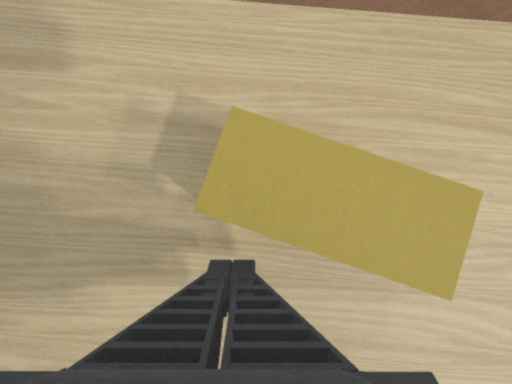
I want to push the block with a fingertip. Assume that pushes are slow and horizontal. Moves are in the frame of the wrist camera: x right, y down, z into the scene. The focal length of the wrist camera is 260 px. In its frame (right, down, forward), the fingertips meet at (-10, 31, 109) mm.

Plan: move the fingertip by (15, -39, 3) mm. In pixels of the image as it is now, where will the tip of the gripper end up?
(269, 172)

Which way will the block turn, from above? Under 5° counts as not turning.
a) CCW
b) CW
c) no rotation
b

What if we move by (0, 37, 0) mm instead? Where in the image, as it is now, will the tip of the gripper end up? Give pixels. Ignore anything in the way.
(232, 354)

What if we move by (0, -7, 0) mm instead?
(232, 248)

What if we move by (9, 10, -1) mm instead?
(253, 291)
